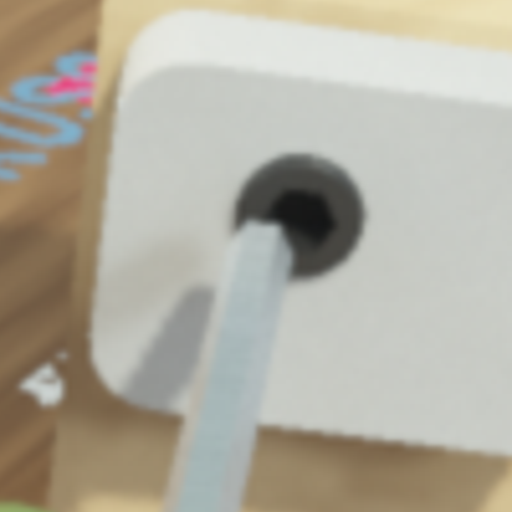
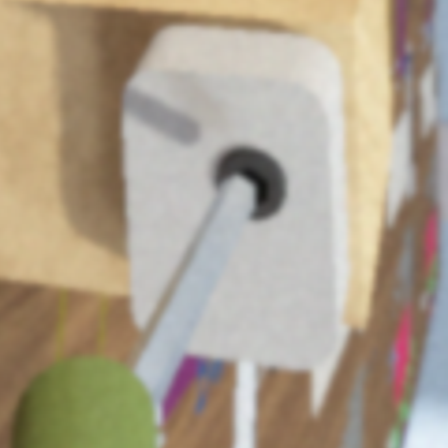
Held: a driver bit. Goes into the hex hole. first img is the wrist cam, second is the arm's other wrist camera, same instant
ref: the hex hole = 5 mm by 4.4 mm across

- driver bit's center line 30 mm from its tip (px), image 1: (207, 480)
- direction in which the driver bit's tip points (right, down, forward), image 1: [0.07, -0.53, 0.84]
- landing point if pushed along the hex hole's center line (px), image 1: (261, 219)
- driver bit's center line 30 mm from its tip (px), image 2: (149, 369)
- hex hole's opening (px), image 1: (299, 221)

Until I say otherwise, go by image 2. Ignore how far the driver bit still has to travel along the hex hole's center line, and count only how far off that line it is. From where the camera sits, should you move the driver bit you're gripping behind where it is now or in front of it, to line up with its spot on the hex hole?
Behind

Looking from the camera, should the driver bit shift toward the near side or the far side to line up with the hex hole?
Far side
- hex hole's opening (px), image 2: (250, 187)

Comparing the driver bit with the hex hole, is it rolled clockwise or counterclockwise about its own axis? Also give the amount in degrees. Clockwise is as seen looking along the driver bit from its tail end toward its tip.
counterclockwise, 3°
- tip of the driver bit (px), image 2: (238, 193)
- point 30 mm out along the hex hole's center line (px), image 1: (299, 420)
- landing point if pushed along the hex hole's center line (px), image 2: (247, 166)

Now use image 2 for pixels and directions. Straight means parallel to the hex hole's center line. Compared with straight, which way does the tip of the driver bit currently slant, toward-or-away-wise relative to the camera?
Away from the camera

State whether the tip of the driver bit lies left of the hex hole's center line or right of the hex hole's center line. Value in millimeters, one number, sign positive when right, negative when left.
-1

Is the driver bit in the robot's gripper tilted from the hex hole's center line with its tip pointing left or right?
right

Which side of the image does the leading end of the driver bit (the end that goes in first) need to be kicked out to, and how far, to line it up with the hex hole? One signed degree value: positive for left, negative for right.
5°
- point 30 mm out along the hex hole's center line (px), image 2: (187, 384)
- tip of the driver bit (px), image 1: (260, 248)
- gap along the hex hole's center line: 5 mm
